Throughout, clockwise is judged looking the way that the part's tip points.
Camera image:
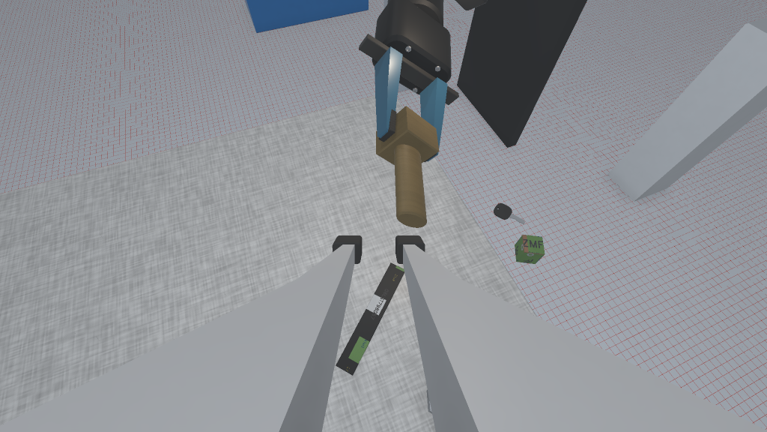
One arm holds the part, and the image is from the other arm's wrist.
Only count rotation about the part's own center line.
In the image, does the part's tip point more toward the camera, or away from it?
toward

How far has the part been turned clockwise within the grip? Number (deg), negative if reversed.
-7
